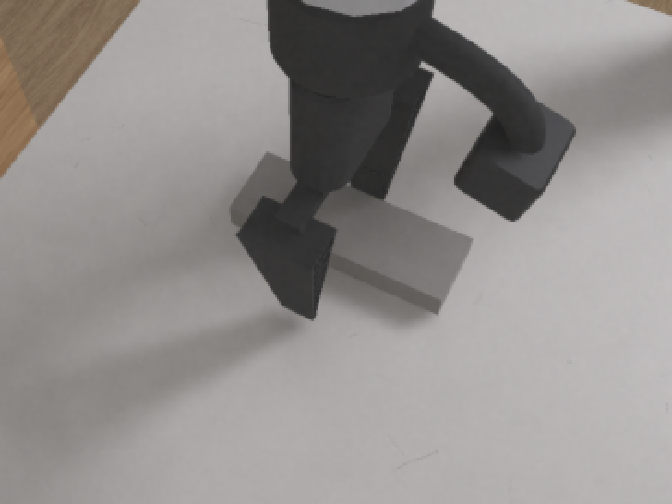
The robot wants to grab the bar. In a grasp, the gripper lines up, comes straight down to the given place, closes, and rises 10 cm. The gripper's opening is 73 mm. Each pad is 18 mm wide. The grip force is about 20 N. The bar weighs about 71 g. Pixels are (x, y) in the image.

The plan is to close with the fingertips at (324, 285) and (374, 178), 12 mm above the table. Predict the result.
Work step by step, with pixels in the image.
Way in: clear.
The fingers overlap it by 3 mm from their tips.
Width at the pads: 42 mm
Once gripped, the pads press on it head-on.
Weight: about 71 g
Center of mass: (349, 230), 1 mm horizontally from the middle of where it's gripped
The pads can hold that.
Answer: It's held firmly, and lifts cleanly.
